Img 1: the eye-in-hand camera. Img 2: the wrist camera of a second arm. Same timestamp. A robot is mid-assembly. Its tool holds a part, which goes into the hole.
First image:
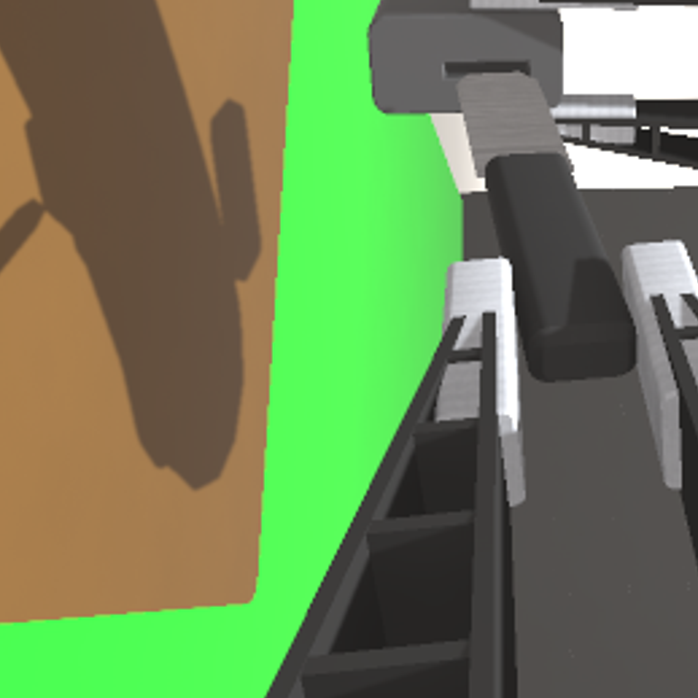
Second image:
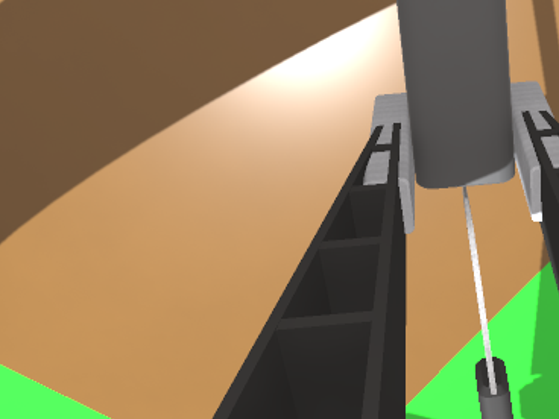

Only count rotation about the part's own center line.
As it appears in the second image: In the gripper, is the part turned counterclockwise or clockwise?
Counterclockwise
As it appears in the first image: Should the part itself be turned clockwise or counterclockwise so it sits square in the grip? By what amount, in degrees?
Counterclockwise, 5°
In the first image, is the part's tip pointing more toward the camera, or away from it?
Away
